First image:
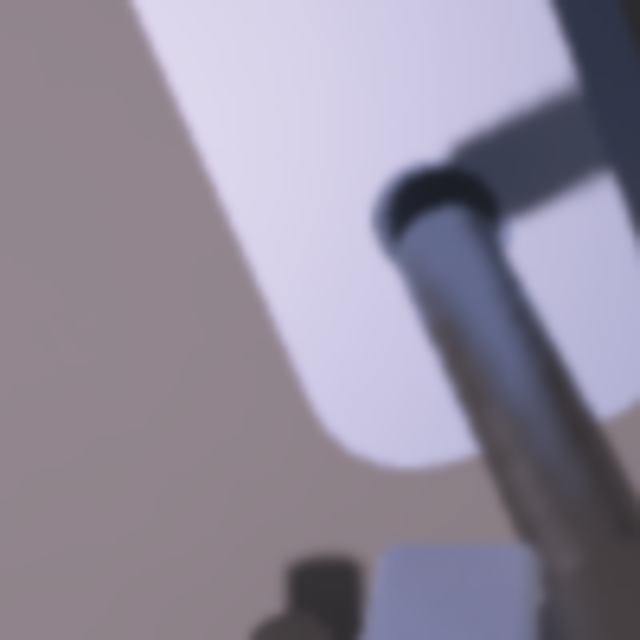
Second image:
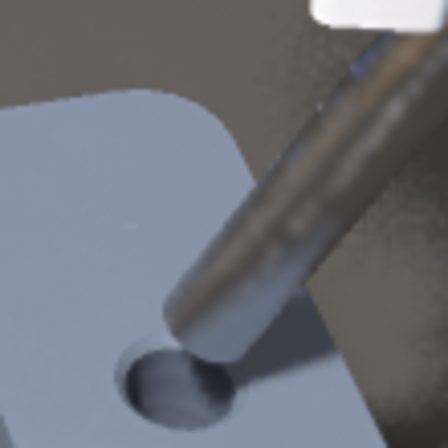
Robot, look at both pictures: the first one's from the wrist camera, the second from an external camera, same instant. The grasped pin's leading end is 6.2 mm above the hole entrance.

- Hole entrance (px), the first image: (442, 222)
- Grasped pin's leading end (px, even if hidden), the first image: (445, 250)
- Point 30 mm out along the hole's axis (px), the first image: (394, 419)
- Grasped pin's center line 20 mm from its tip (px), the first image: (513, 385)
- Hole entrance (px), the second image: (181, 381)
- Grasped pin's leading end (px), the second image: (202, 327)
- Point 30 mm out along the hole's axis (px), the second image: (235, 129)
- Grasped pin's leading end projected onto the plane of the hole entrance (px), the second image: (192, 376)
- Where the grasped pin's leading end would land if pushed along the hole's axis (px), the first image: (453, 215)

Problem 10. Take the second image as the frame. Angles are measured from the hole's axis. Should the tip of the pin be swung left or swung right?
It should be swung right.

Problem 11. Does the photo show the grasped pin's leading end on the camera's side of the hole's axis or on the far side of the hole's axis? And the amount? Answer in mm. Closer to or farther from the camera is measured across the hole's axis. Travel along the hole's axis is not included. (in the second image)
0.8 mm to the far side

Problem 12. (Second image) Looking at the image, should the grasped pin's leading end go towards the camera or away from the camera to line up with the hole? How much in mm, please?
0.8 mm towards
